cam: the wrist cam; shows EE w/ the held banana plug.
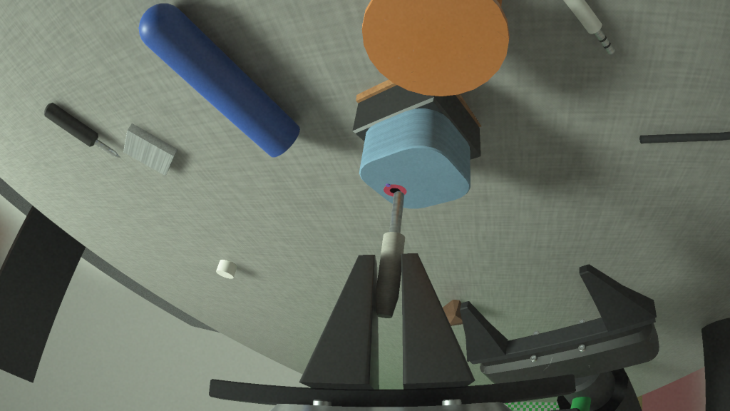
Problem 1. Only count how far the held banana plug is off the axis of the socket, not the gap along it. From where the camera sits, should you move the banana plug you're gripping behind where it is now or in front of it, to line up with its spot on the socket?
Behind

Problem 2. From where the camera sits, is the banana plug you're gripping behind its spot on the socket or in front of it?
In front

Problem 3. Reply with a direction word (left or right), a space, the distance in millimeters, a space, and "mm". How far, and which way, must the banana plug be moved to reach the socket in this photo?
left 1.8 mm

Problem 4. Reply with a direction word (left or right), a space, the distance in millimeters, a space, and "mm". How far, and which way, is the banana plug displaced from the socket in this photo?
right 1.8 mm
